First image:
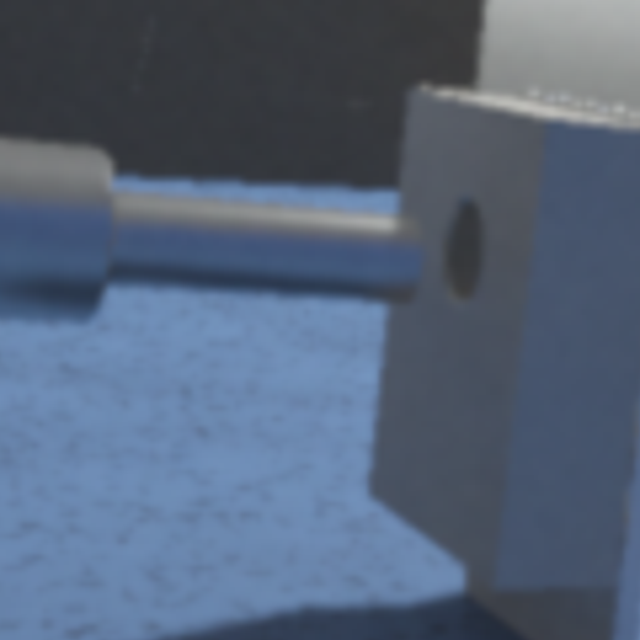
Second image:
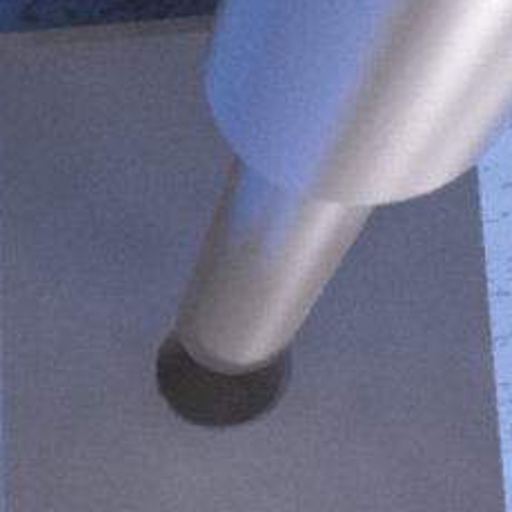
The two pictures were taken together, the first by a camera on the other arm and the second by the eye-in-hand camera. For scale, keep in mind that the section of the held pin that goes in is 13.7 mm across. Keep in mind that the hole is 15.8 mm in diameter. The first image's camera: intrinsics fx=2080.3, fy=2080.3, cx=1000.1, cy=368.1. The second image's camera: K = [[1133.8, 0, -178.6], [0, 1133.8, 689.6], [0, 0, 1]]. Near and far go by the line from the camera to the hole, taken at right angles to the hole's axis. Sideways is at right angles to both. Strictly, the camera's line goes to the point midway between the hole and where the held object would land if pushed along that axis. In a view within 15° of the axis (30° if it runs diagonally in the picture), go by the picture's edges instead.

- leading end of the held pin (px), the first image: x=406, y=260
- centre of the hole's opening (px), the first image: x=462, y=251
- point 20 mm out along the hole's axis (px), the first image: x=332, y=240
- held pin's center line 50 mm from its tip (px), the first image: x=51, y=233
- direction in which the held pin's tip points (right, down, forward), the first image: [0.82, 0.04, 0.58]
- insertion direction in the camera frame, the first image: [0.82, 0.05, 0.57]
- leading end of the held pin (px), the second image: x=235, y=318
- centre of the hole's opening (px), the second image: x=220, y=364
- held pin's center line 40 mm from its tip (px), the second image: x=342, y=101
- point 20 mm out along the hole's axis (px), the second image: x=260, y=288
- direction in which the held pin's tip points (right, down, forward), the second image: [0.13, 0.14, 0.98]
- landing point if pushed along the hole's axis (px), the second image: x=219, y=349
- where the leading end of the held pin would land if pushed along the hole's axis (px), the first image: x=461, y=264

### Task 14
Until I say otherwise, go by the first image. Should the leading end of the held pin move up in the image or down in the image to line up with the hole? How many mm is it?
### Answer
up, 2.0 mm
